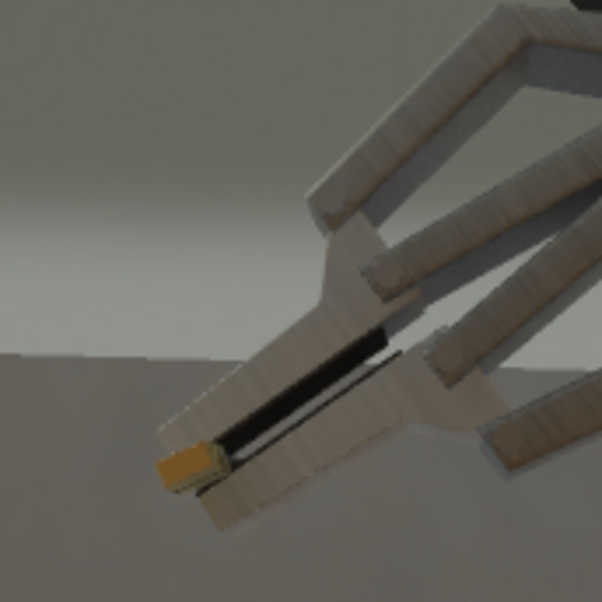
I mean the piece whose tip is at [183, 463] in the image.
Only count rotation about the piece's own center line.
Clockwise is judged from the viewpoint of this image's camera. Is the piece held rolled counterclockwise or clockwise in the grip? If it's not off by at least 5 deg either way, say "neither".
Clockwise
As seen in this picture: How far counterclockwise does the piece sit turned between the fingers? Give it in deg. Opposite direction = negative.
-11
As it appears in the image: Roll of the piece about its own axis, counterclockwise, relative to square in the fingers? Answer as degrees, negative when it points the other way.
-11
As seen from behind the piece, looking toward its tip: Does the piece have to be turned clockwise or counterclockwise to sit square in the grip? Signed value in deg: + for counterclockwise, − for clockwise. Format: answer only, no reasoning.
-11
